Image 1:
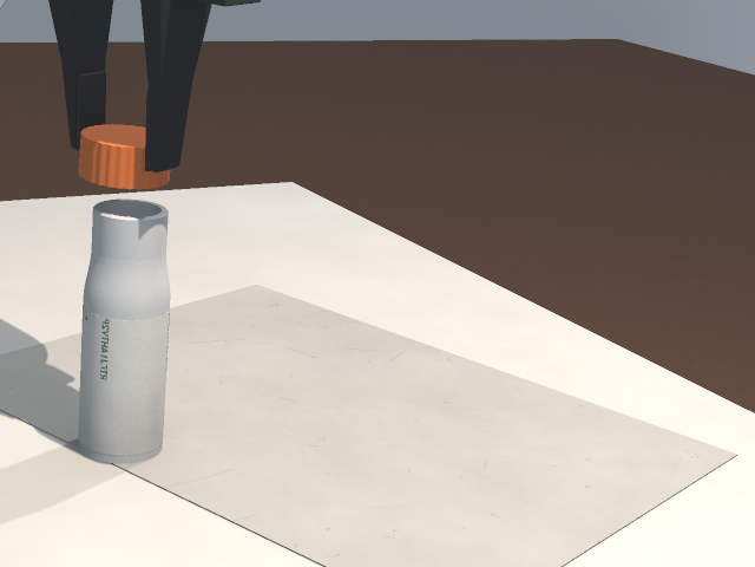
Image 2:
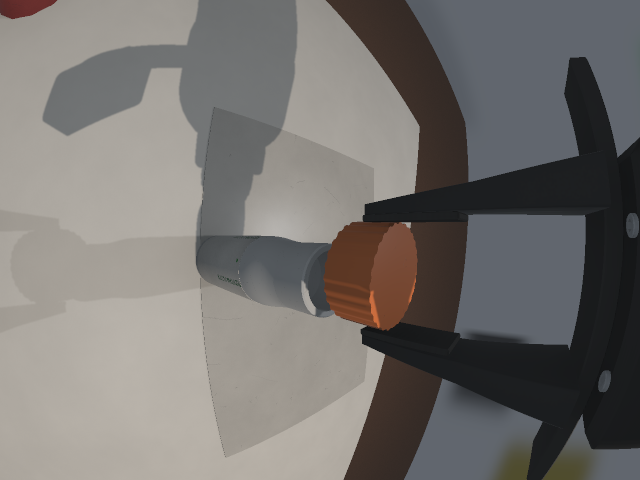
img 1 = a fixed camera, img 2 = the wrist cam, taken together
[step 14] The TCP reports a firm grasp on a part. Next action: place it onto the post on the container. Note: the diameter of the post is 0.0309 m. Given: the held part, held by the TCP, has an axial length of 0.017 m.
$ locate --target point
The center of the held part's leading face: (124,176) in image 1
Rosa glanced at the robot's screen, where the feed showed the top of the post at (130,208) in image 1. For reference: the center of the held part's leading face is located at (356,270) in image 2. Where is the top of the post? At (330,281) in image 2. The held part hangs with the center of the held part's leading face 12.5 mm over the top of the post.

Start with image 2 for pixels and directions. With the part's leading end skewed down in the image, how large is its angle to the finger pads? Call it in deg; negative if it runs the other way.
-2
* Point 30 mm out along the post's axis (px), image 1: (134,137)
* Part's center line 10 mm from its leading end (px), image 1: (125,152)
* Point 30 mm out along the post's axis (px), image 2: (397,291)
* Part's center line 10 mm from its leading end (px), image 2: (379,274)
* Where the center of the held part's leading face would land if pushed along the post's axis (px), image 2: (331,268)
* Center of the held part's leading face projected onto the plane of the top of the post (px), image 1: (122,205)
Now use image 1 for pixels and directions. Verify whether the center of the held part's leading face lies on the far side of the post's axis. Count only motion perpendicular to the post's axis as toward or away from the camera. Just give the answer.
Yes
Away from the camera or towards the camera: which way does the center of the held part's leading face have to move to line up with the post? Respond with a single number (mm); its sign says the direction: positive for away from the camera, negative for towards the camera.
-4.3
